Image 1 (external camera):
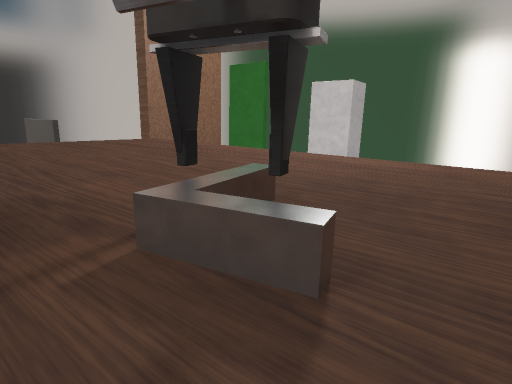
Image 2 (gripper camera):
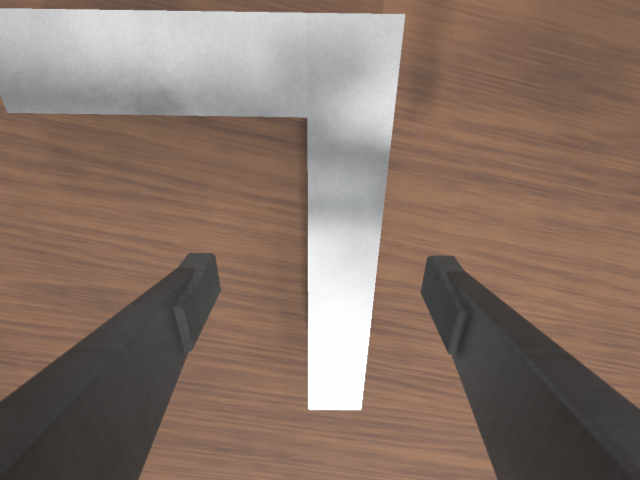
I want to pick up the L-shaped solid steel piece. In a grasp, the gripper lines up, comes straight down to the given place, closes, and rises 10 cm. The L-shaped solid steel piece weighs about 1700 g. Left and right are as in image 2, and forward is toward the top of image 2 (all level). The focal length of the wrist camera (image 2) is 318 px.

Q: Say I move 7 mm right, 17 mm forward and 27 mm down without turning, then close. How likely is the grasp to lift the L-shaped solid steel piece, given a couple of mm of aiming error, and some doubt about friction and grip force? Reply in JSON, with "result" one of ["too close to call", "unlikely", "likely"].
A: {"result": "too close to call"}

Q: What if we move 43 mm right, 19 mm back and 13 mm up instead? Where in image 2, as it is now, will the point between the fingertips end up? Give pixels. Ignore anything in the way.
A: [449, 343]

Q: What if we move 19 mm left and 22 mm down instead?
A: [275, 244]
